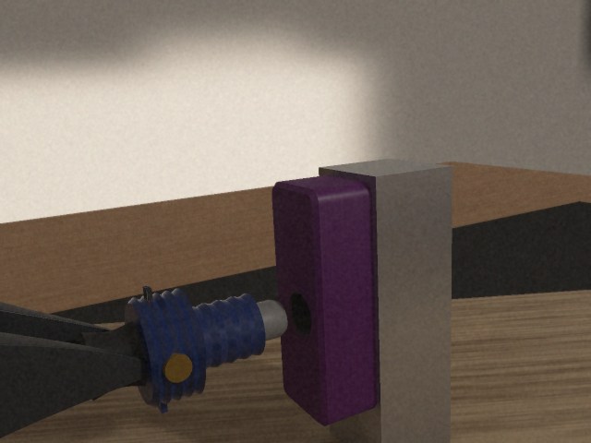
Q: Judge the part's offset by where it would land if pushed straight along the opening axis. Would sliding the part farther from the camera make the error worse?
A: Yes
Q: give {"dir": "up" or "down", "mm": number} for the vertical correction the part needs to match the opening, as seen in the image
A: {"dir": "down", "mm": 1}
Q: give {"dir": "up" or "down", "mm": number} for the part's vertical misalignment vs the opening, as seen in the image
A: {"dir": "up", "mm": 1}
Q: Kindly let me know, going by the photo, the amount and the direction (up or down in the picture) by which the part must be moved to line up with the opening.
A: Down, 1 mm
